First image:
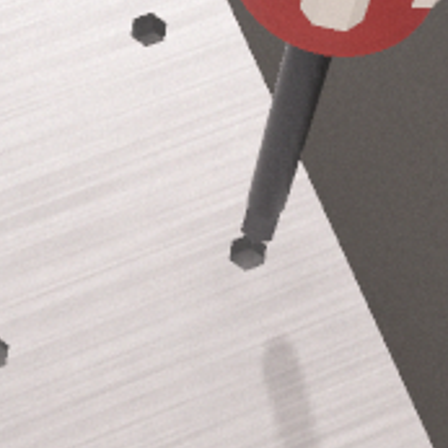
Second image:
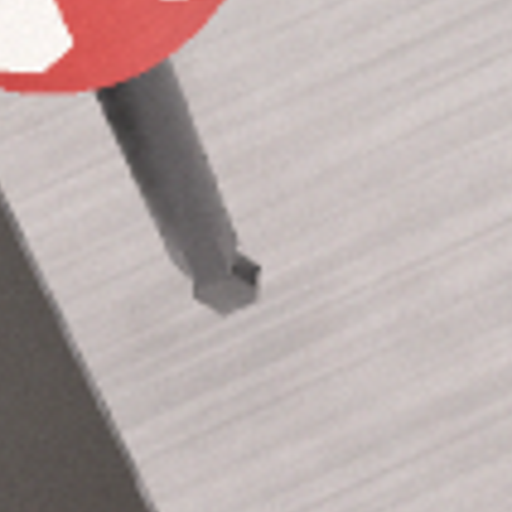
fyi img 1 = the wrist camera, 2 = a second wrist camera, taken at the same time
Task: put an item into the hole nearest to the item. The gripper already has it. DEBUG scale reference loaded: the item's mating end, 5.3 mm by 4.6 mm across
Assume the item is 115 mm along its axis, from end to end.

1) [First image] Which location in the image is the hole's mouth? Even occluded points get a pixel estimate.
(248, 252)

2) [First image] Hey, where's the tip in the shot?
(258, 228)

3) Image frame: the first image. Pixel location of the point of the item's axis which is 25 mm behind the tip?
(280, 152)

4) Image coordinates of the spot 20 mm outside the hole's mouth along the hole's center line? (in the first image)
(248, 203)

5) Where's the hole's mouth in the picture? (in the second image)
(226, 281)

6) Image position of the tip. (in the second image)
(206, 254)

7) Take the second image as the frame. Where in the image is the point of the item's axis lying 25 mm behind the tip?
(165, 155)

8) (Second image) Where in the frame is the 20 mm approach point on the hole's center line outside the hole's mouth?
(224, 195)

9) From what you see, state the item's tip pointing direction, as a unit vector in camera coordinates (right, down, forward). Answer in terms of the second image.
[0.21, 0.14, 0.97]

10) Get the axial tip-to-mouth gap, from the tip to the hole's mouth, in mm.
8.6

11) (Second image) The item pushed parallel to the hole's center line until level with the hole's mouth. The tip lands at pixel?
(207, 289)

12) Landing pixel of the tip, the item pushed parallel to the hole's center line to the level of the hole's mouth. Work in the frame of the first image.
(258, 248)

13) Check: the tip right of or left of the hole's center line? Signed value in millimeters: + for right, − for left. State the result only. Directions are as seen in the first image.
1.5

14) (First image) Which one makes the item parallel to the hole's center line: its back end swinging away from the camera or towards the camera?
Towards

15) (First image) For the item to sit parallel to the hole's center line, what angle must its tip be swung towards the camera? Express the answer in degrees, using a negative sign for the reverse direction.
-3

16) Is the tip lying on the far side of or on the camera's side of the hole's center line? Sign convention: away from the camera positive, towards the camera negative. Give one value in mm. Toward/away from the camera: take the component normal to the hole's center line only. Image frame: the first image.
0.6

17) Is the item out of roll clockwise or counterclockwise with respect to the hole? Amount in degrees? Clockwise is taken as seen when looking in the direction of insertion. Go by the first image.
9 deg clockwise

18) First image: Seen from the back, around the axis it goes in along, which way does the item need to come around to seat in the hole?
Counterclockwise

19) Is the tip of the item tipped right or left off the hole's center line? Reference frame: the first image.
Left

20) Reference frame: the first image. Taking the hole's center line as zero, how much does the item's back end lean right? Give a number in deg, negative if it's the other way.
6

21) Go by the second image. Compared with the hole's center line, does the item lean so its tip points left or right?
Right

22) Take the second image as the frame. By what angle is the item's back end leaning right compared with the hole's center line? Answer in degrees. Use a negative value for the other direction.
-6
